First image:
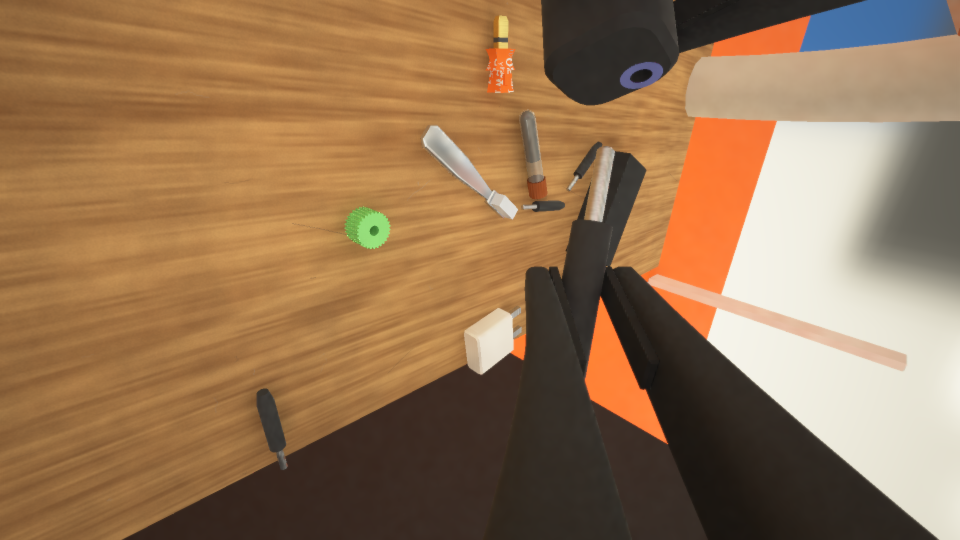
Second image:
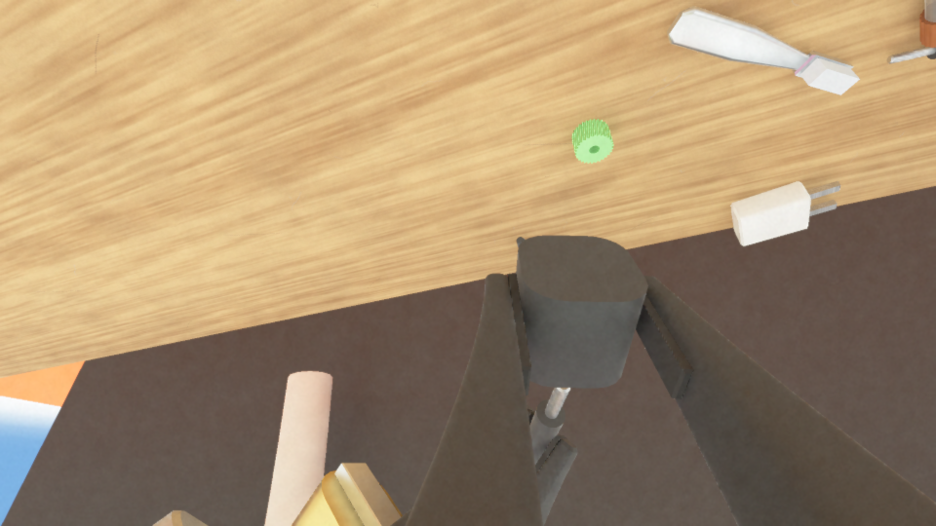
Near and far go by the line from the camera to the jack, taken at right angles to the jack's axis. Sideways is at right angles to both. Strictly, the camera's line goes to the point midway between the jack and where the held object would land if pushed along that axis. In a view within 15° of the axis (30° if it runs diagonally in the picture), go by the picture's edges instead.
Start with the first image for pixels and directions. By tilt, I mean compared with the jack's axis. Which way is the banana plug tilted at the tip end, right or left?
Right

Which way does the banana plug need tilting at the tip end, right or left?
Left

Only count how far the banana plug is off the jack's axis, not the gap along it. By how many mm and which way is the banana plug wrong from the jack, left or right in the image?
8.7 mm left

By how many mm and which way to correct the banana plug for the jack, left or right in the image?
8.7 mm right

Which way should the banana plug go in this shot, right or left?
It should go right.

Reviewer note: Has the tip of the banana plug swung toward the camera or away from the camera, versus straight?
The tip has swung 2.3° toward the camera.
